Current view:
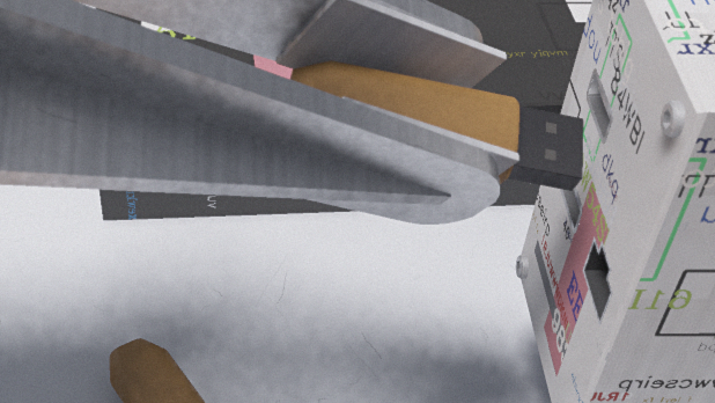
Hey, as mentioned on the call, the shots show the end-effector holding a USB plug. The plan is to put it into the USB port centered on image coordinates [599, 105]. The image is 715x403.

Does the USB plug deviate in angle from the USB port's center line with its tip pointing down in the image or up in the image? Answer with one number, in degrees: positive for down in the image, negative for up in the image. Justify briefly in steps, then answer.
Tip at (578, 155)
20 mm back along its center line: (463, 132)
If it were straight, that would be at (460, 154)
The difference has a component of 22.4 px up in the image
At about 6.07 px/mm, that's 22.4 / 6.07 = 3.7 mm
Its tail end leans asin(3.7 / 20) = 11° that way, so its tip points down in the image
Final answer: 11

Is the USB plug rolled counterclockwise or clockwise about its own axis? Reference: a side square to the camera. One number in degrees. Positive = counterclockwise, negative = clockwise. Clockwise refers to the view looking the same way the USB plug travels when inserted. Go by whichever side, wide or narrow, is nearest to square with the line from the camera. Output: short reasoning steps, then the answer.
Across its tip, its midline runs from (577, 185) to (578, 125)
Square to the camera, that would run from (569, 190) to (587, 119)
So it's rolled about 35° counterclockwise
Final answer: 35

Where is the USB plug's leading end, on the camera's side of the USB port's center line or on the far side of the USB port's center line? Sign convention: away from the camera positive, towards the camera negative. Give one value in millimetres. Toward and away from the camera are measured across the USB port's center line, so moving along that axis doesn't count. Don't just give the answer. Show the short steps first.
Tip at (578, 155), USB port at (599, 105)
Gap along the axis ≈ 5.9 mm
Pushed straight in, it lands at (612, 155)
Its miss has a component of 16.2 px towards the camera
Scale that way ≈ 2.0 px/mm
Offset = 16.2 / 2.0 = 8.1 mm
Final answer: -8.1

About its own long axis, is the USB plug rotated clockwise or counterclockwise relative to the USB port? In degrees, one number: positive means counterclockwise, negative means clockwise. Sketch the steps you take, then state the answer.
Across its tip, its midline runs from (577, 185) to (578, 125)
Matched to the USB port, that would run from (582, 178) to (574, 132)
So it's rolled about 18° clockwise
Final answer: -18
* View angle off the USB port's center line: 71°
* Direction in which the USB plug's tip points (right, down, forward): [0.98, 0.18, 0.09]
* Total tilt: 11°
